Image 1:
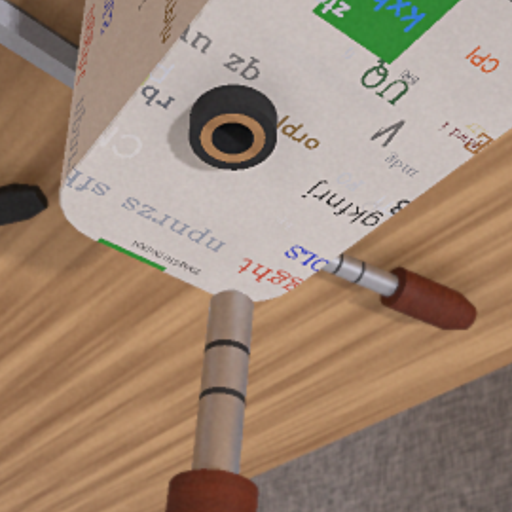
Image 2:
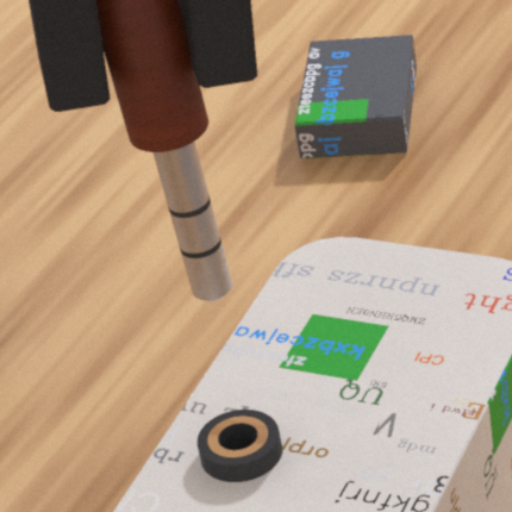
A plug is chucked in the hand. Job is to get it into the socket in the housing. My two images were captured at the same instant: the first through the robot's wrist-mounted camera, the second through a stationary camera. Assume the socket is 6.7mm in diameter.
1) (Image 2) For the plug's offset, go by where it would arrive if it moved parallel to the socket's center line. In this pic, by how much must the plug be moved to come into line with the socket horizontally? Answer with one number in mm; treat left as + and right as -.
+1.1 mm
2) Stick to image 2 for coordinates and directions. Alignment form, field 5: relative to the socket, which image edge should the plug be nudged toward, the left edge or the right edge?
Left edge
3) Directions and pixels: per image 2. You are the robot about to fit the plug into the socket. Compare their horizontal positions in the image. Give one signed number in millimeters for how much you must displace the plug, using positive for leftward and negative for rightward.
+1.1 mm
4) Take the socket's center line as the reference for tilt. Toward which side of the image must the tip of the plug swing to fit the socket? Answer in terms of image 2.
Left
